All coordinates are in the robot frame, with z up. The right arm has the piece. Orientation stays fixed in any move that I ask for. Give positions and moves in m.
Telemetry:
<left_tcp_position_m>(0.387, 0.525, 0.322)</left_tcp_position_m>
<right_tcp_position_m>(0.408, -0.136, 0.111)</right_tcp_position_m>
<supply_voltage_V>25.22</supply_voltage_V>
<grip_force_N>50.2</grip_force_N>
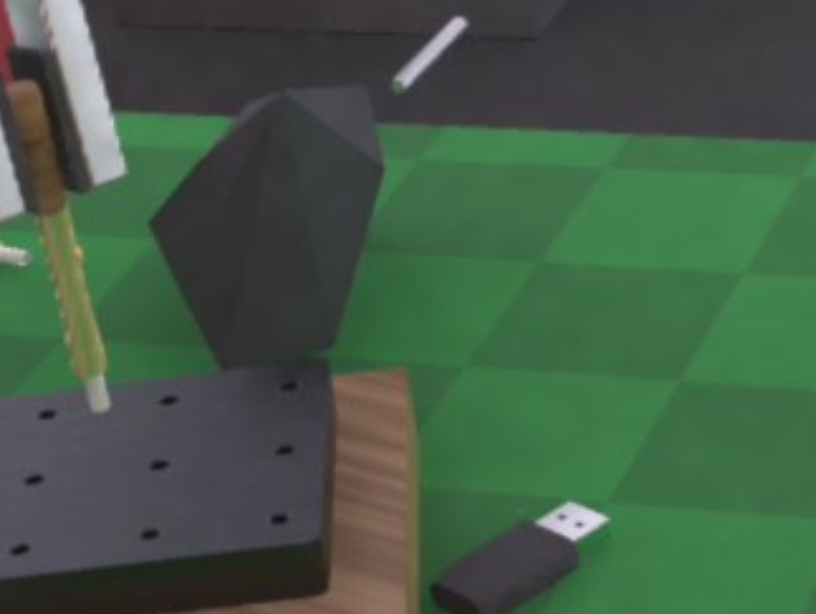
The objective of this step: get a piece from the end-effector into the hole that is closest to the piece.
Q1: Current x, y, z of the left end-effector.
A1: (0.387, 0.525, 0.322)
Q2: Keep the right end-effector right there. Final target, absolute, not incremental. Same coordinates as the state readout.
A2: (0.408, -0.136, 0.111)
